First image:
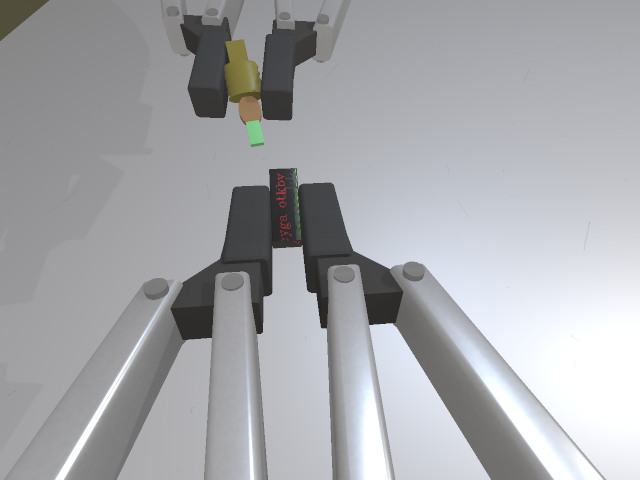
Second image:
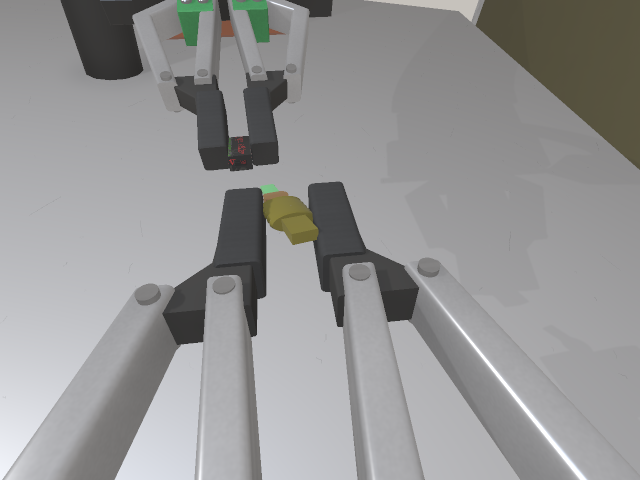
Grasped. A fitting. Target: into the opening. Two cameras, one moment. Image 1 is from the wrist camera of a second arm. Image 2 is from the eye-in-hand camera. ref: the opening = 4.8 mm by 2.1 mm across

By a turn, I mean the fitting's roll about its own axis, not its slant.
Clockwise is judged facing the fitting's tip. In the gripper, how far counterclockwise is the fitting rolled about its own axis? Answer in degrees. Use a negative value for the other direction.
-1

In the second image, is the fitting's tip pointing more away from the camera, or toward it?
away
